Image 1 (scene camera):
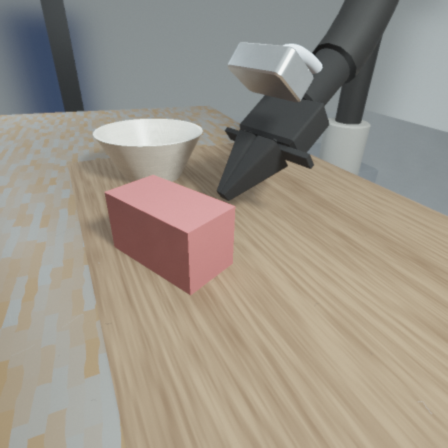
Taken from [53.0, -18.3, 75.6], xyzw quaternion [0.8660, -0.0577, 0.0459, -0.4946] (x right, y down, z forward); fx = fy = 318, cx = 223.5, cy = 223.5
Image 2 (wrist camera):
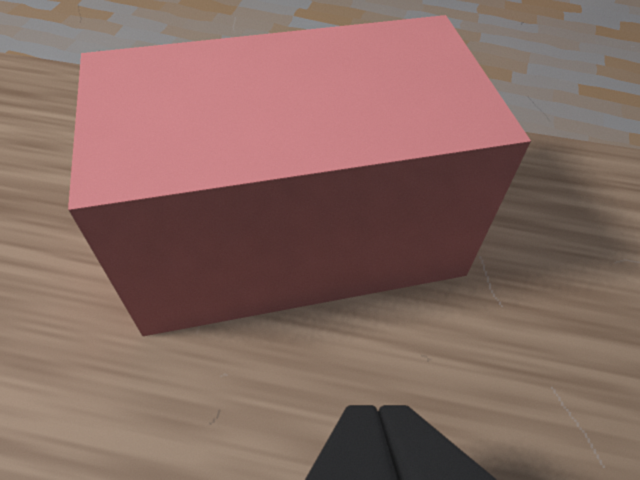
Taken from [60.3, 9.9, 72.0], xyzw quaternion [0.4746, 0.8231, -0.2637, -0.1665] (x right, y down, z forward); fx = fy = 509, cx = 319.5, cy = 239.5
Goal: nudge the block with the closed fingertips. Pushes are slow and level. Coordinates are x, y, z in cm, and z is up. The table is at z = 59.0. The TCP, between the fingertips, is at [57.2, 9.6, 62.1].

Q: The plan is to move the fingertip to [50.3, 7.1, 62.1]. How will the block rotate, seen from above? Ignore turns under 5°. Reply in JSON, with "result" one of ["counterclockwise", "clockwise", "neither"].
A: {"result": "counterclockwise"}

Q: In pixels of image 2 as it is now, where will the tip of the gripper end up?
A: [403, 159]

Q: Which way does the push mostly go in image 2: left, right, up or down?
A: up

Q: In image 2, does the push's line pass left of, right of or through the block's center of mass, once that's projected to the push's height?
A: Right of it
